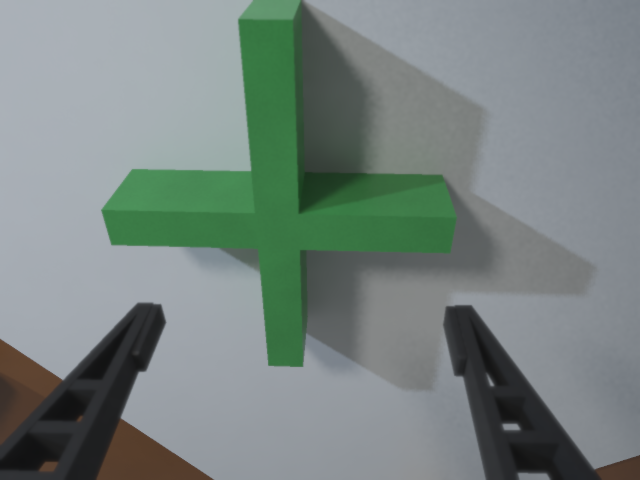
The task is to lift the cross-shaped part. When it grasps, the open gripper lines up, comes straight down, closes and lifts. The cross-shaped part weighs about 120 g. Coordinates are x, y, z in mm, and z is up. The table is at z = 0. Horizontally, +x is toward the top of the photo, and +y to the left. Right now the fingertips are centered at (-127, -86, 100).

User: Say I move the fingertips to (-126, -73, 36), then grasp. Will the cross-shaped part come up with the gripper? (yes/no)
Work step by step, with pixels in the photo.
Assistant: Open fingertips: (184, 180) and (377, 179)
Their height above the table: 36 mm
Way in: clear.
Between the pads: nothing. They close 3 mm short of it.
Answer: no
